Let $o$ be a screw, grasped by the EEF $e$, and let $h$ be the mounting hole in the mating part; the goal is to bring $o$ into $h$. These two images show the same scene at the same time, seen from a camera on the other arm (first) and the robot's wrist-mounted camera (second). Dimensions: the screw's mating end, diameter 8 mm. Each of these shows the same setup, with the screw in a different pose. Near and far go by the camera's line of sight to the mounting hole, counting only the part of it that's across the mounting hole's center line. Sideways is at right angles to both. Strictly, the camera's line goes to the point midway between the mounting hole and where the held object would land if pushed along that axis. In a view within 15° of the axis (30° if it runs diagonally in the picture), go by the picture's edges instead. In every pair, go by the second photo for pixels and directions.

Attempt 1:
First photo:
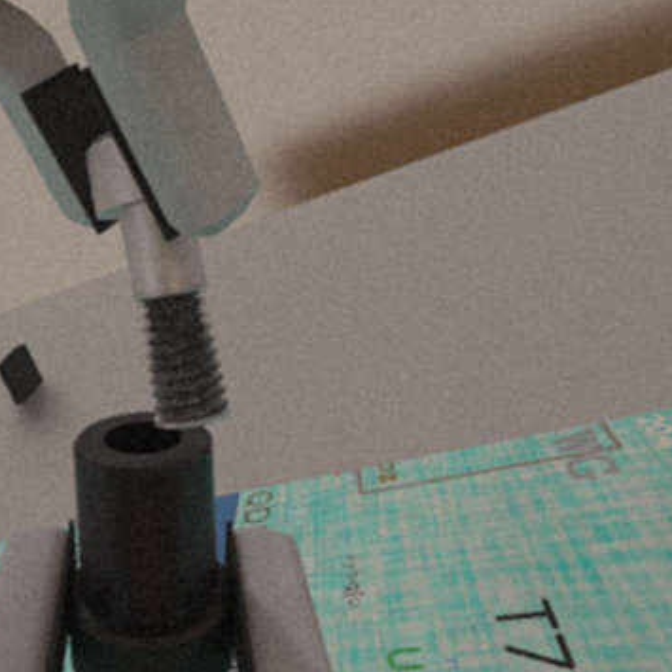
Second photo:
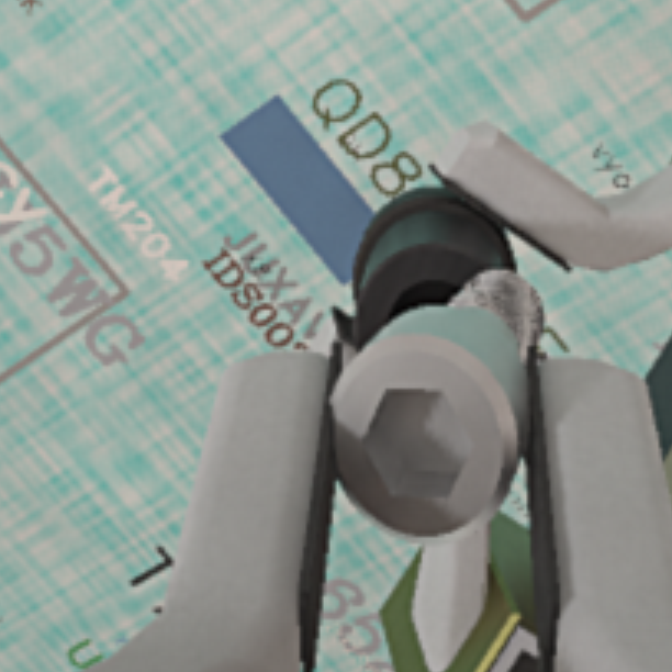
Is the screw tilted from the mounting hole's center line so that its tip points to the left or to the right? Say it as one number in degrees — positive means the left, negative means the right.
-14
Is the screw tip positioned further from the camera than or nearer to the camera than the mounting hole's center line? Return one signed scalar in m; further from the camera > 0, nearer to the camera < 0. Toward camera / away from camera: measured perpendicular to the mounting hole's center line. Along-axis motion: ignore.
-0.002
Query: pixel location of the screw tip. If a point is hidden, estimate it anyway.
[501, 314]
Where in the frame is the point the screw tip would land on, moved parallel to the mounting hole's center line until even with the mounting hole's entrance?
[499, 304]
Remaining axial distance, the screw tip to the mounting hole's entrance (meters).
0.003 m

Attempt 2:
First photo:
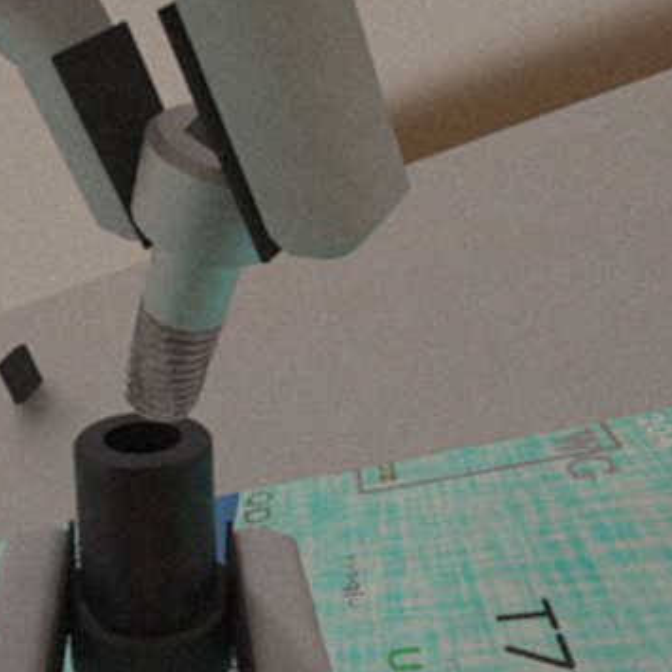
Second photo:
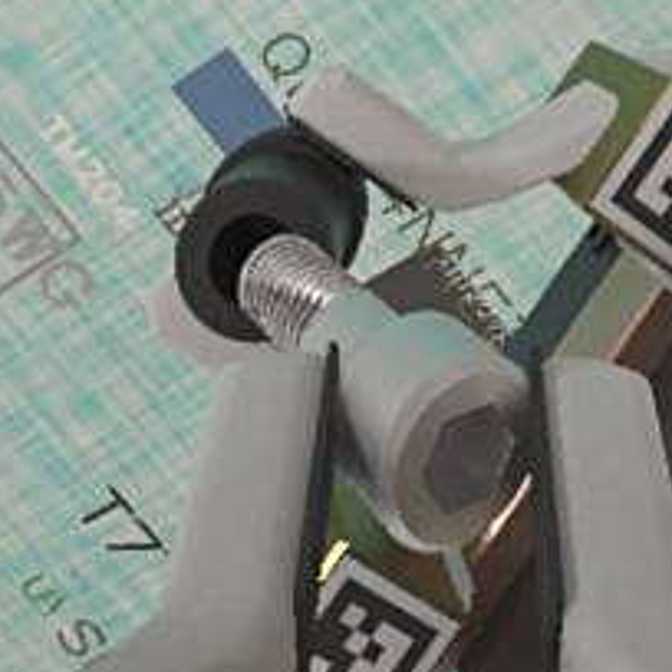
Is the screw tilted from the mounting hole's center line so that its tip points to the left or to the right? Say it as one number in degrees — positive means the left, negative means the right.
+32
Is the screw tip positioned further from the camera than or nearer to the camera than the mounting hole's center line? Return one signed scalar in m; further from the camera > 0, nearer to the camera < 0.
-0.002
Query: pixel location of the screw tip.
[279, 278]
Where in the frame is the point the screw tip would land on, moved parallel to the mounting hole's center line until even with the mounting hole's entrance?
[289, 260]
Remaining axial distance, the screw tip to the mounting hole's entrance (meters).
0.006 m
